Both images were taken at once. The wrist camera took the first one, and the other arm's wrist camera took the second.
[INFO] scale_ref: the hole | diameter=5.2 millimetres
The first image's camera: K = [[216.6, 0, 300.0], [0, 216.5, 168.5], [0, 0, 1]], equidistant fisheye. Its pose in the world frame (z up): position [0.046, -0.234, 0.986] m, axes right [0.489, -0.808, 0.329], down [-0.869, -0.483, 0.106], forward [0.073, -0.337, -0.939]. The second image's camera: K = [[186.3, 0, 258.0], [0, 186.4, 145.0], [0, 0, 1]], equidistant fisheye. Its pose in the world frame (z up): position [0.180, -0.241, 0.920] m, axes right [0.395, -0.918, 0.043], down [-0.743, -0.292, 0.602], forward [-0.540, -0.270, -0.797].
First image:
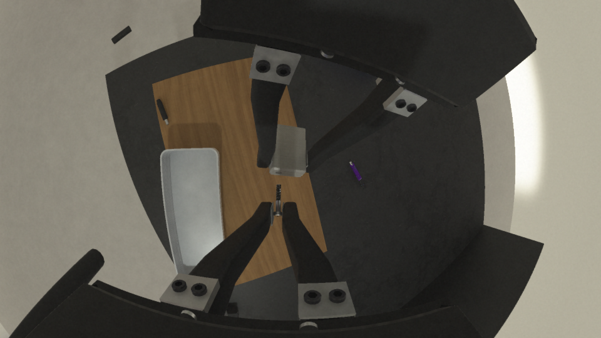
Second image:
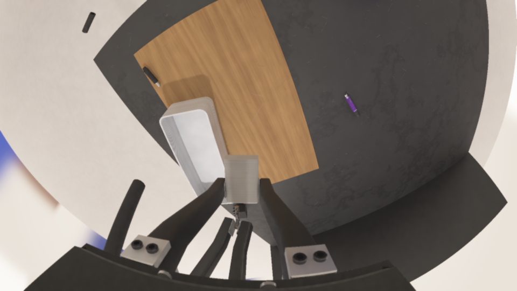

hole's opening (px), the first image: [278, 172]
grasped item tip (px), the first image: [278, 184]
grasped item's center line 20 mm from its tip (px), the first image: [278, 209]
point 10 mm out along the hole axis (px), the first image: [278, 184]
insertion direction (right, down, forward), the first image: [-0.01, -0.94, 0.35]
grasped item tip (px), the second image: [236, 206]
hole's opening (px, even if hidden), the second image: [234, 199]
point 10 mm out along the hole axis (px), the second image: [235, 209]
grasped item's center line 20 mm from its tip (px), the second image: [237, 223]
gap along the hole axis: 8.9 mm
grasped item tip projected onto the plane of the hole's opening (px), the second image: [236, 198]
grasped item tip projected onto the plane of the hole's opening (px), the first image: [279, 174]

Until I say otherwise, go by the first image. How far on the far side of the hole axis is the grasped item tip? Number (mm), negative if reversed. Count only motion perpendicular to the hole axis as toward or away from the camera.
3.4

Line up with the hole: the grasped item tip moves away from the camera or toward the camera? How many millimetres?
toward, 3.4 mm
